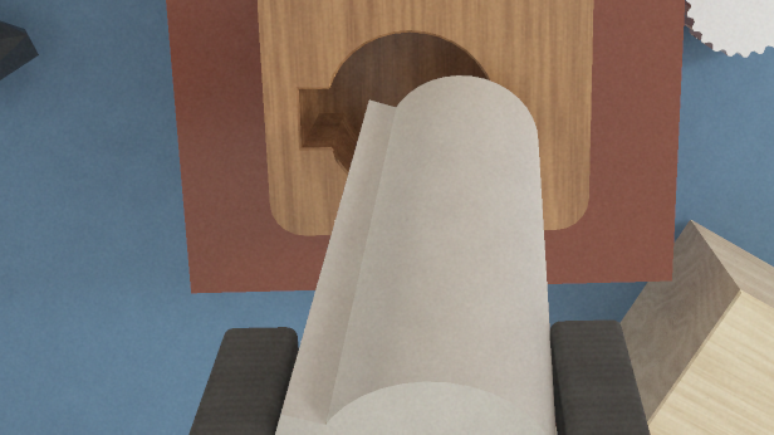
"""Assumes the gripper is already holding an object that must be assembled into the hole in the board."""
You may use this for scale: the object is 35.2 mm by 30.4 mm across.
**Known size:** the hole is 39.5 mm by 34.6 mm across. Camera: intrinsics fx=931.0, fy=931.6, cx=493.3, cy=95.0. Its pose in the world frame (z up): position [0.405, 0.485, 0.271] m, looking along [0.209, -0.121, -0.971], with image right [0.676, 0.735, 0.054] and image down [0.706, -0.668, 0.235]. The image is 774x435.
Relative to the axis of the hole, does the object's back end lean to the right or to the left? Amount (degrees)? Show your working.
Tip at x=462, y=143
50 mm back along its center line: x=448, y=310
If it were straight, that would be at x=469, y=240
The difference has a component of 18.6 px to the left
At about 6.69 px/mm, that's 18.6 / 6.69 = 2.8 mm
Its back end leans asin(2.8 / 50) = 3° that way, so its tip points to the right
Final answer: 3° left

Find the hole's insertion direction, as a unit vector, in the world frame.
[0.00, 0.00, -1.00]

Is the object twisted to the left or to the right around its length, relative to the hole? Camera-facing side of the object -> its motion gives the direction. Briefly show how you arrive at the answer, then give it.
Across its tip, its midline runs from x=376, y=120 to x=545, y=167
Matched to the hole, that would run from x=374, y=143 to x=550, y=144
So it's rolled about 17° to the right
Final answer: right

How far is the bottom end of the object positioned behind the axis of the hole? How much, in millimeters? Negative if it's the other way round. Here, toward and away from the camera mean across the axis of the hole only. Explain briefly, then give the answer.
Tip at x=462, y=143, hole at x=410, y=117
Gap along the axis ≈ 3.8 mm
Pushed straight in, it lands at x=461, y=138
Its miss has a component of 20.0 px away from the viewer
Scale that way ≈ 4.76 px/mm
Offset = 20.0 / 4.76 = 4.2 mm
Final answer: 4.2

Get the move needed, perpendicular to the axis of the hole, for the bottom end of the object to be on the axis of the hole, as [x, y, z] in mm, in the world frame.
[-10.3, -4.4, 0.0]

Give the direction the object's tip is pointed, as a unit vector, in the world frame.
[-0.13, 0.21, -0.97]

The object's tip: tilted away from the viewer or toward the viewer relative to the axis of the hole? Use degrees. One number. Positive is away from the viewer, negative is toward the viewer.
-14

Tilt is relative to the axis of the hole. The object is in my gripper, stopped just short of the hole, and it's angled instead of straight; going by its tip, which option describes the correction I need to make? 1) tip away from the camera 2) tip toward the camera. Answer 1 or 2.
1
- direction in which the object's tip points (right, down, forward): [0.01, -0.46, 0.89]
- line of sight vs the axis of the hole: 15°
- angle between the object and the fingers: 5°
